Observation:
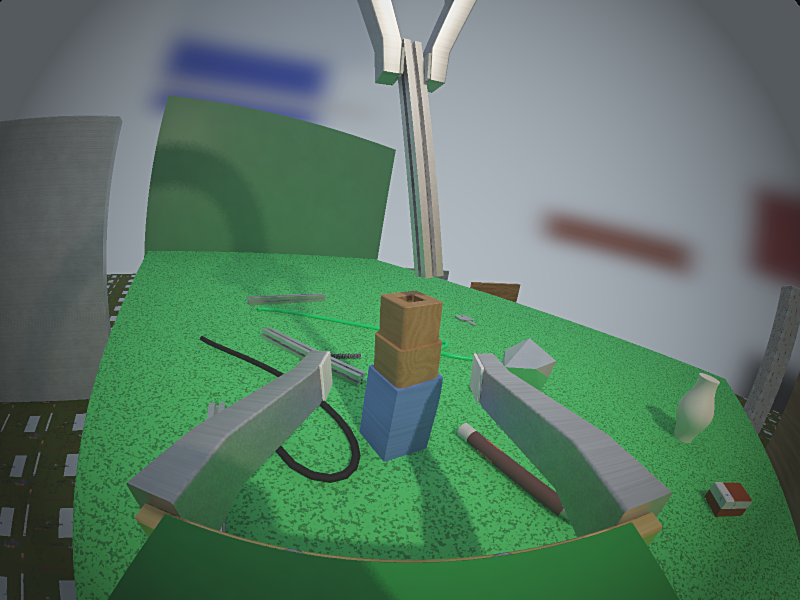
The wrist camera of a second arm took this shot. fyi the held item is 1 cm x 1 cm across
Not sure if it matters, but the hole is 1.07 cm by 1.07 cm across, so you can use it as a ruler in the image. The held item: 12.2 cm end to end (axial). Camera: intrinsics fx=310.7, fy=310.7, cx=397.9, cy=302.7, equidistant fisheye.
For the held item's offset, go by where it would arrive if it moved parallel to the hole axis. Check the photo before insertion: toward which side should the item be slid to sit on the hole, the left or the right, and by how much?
The left, 7.6 mm
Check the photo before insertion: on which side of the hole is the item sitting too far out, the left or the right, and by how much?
The right, 7.6 mm
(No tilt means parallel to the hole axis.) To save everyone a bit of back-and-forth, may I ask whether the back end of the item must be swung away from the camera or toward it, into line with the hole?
Toward
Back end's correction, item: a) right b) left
a
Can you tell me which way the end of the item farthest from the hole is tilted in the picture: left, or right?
Left
